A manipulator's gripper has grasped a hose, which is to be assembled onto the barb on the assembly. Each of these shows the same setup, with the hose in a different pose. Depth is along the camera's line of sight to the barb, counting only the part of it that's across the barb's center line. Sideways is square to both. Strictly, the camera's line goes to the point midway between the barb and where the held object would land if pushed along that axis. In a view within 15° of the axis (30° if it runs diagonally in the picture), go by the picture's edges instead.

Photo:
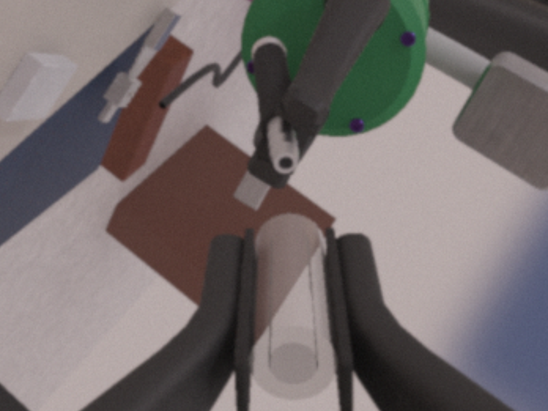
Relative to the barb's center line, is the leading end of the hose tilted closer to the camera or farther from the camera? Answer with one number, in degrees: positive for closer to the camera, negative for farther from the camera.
-7
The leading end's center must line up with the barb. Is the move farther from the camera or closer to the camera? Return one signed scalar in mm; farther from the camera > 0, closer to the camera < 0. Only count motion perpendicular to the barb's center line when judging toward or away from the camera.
+0.5
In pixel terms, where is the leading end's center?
(290, 243)
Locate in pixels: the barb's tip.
(285, 163)

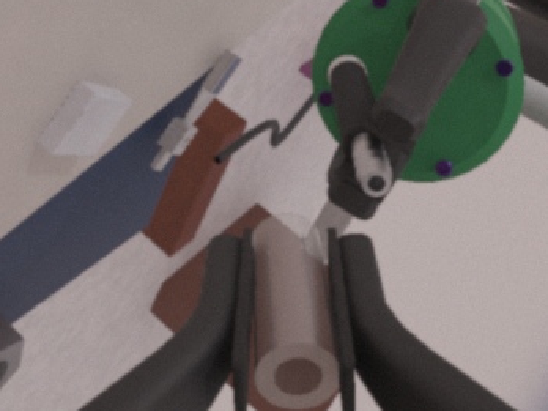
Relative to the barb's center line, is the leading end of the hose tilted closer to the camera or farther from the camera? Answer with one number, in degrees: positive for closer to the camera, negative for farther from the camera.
+6
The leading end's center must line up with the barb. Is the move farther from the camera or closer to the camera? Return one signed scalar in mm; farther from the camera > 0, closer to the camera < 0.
-8.2
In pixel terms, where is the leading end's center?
(285, 241)
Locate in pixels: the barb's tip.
(376, 183)

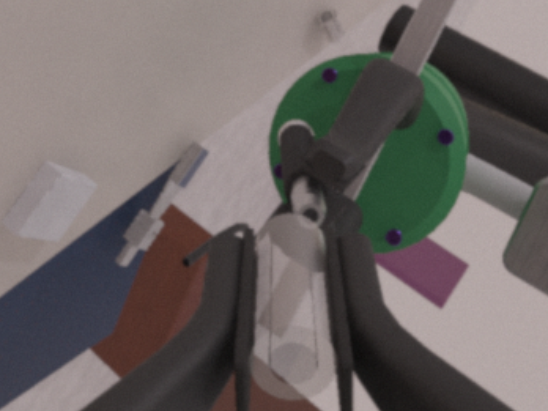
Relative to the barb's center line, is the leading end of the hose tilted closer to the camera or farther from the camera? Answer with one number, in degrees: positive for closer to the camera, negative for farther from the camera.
+10
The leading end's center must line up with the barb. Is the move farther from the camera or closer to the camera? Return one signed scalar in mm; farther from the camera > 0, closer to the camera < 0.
-0.5
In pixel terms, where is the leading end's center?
(290, 243)
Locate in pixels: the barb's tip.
(310, 216)

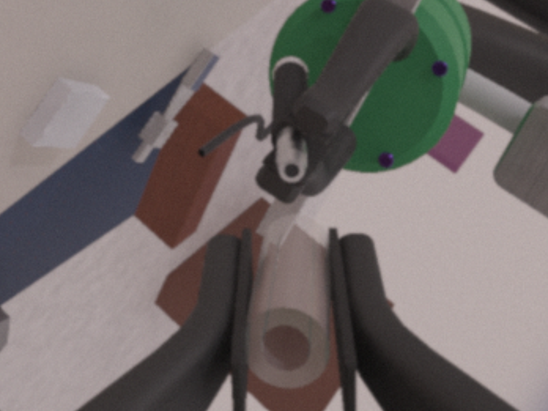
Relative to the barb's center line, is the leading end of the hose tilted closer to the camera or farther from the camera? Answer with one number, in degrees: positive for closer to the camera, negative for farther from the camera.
-6
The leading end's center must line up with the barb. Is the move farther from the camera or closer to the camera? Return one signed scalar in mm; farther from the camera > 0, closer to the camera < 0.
-4.6
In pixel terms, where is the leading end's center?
(296, 245)
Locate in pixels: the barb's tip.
(291, 170)

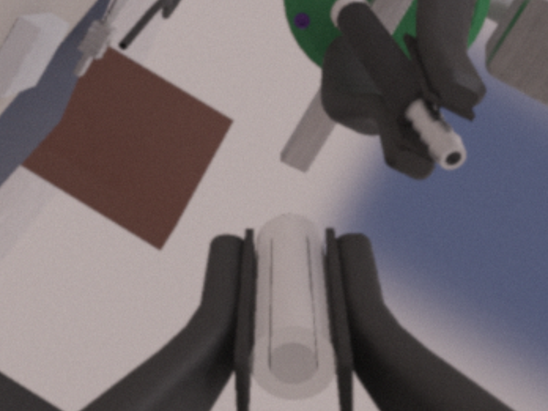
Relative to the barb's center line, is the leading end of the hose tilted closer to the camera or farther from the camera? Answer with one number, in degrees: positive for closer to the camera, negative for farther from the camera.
-19
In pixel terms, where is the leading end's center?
(290, 243)
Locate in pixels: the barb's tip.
(453, 158)

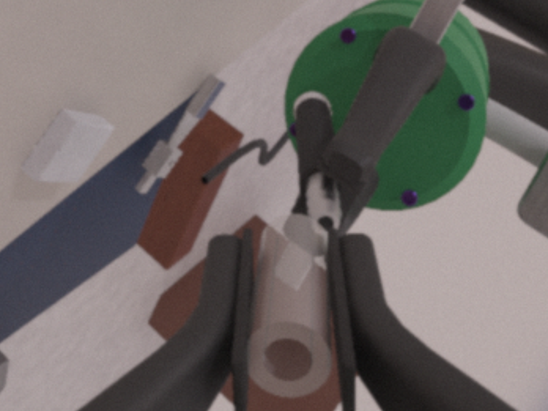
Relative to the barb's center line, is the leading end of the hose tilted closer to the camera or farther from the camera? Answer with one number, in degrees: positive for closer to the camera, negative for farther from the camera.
-1
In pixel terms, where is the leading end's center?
(294, 243)
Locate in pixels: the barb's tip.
(325, 223)

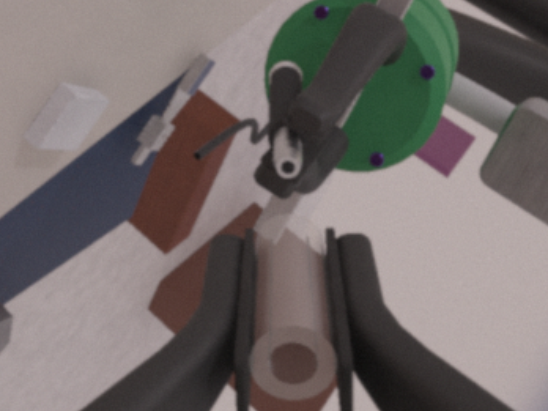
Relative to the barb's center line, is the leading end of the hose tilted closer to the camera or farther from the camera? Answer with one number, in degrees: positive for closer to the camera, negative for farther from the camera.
0
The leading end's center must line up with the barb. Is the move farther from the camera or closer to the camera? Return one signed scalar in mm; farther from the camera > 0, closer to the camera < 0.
0.0
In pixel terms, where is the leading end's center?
(290, 243)
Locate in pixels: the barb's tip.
(288, 167)

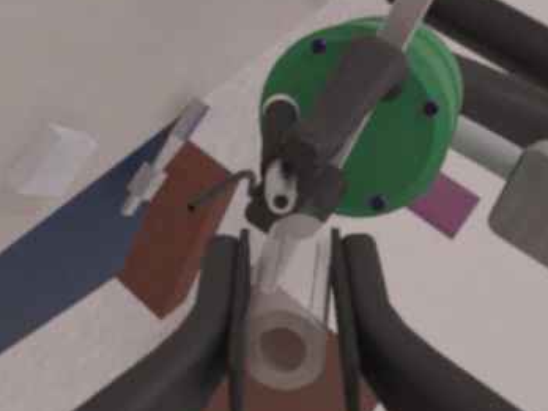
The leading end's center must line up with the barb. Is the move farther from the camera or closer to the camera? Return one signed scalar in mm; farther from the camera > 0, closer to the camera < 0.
-1.3
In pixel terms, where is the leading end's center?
(300, 245)
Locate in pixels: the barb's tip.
(280, 201)
